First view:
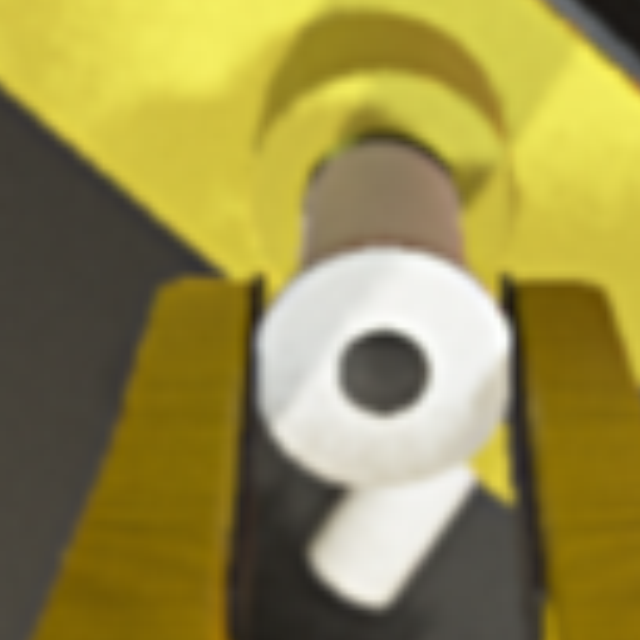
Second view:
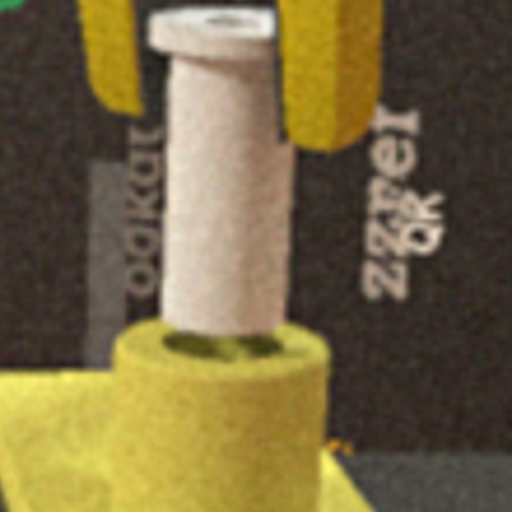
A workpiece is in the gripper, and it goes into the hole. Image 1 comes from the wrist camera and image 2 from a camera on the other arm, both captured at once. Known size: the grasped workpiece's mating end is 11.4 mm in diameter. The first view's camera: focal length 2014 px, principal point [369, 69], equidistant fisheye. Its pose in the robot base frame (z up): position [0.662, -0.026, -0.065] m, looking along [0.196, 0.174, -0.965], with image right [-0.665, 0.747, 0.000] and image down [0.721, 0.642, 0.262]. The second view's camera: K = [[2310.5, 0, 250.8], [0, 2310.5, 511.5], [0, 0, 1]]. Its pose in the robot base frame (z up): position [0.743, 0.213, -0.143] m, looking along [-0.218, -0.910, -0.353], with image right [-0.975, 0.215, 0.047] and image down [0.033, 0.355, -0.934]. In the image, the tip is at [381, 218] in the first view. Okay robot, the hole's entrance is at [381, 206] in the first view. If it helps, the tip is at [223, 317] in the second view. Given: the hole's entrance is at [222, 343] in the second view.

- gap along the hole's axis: 2.6 mm
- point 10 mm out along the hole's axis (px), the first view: [382, 253]
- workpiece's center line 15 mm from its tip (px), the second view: [230, 160]
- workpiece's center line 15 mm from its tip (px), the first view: [382, 294]
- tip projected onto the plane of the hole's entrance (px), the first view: [381, 206]
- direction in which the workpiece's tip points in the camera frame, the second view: [-0.05, 0.93, 0.35]

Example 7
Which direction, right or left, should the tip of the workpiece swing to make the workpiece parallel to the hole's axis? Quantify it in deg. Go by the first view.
0 deg
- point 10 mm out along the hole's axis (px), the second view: [226, 240]
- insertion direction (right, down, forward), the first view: [0.00, -0.26, 0.97]

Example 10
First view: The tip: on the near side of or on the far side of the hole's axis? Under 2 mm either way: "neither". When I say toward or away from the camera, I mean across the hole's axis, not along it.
neither
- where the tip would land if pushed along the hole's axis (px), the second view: [222, 343]
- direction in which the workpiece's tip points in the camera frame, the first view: [0.00, -0.26, 0.97]
